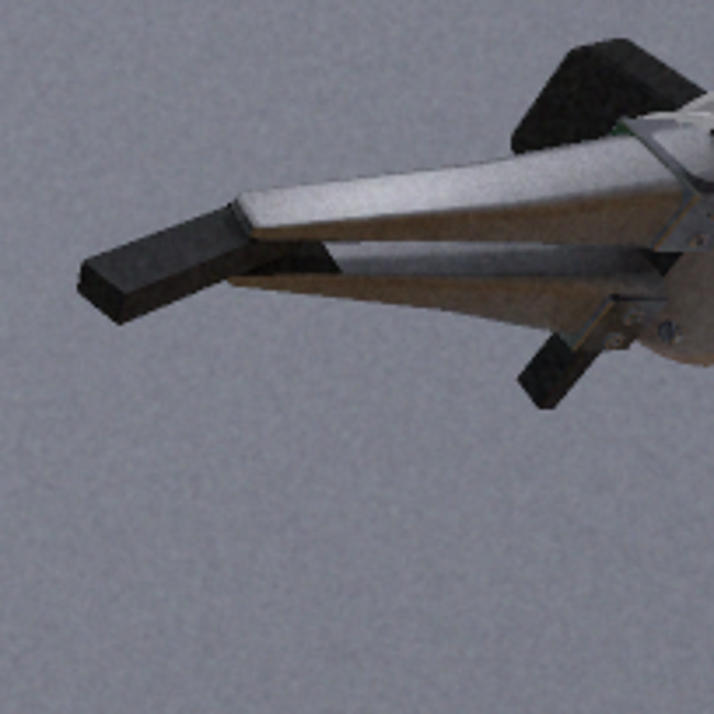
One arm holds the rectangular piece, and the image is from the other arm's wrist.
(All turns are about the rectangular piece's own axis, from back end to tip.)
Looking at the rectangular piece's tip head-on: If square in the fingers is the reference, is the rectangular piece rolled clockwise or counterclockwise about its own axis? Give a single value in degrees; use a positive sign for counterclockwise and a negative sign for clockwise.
13
